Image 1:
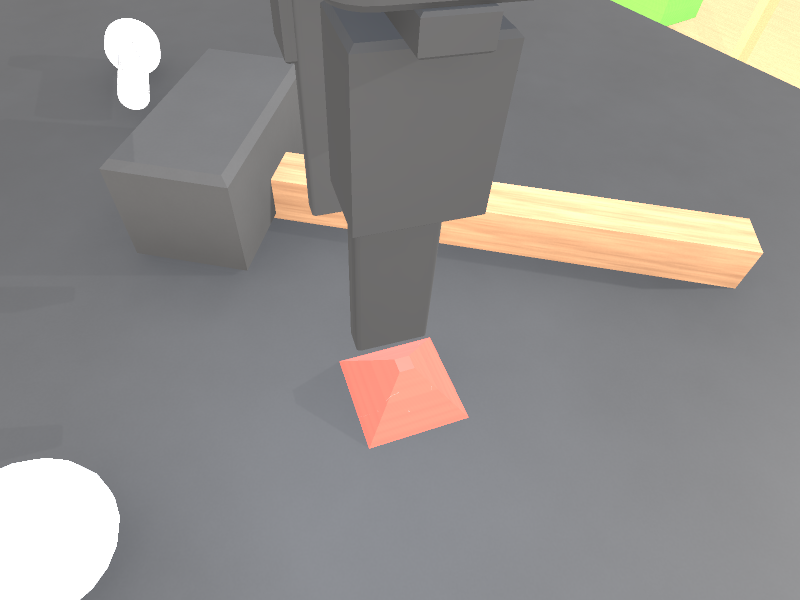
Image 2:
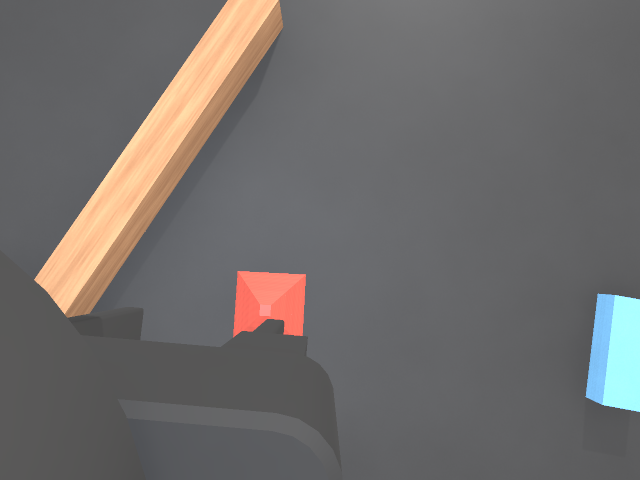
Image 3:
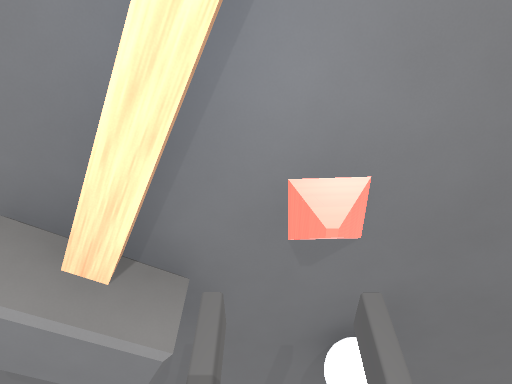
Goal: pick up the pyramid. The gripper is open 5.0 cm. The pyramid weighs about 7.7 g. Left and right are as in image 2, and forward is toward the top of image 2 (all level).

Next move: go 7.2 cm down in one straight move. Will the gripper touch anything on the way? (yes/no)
yes
